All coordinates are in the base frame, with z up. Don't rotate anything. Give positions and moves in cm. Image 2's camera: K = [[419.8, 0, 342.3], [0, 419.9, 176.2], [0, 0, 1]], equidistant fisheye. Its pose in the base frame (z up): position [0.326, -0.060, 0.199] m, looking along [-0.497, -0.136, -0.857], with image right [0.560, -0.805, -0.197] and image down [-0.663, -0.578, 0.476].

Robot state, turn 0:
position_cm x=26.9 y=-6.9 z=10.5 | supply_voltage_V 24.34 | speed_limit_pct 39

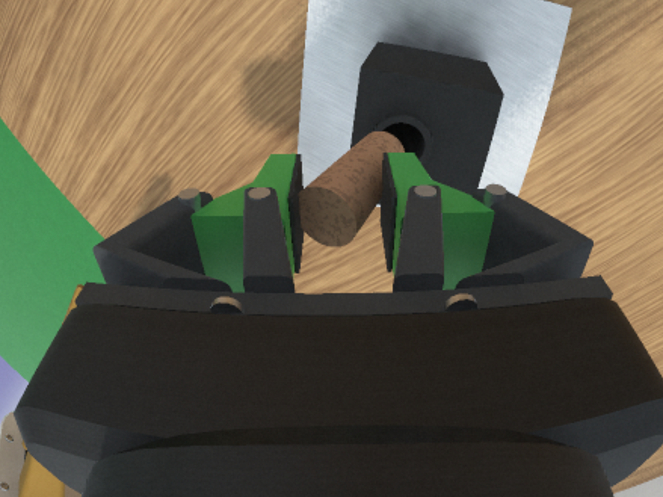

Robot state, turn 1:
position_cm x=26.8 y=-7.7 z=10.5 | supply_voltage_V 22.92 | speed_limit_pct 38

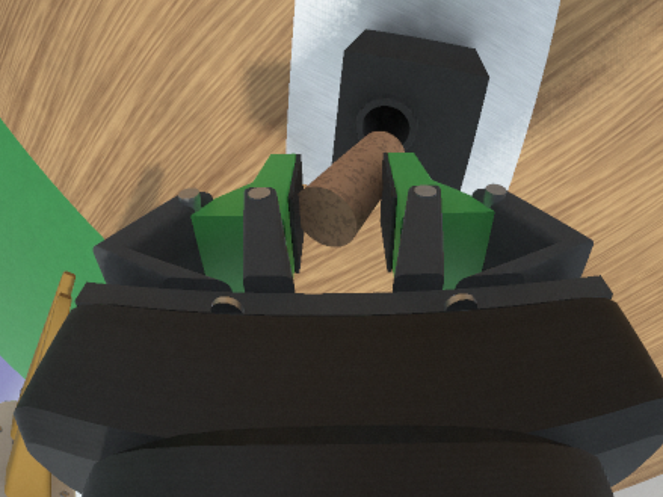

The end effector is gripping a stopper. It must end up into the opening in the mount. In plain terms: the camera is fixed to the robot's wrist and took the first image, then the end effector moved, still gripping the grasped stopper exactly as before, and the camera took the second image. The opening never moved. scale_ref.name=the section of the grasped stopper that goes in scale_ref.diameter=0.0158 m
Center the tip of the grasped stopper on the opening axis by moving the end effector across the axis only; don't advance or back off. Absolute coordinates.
x=26.7 y=-7.6 z=10.5
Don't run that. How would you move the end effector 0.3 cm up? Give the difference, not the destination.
x=0.0 y=0.0 z=0.3
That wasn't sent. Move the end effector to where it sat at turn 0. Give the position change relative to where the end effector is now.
x=0.1 y=0.8 z=0.0
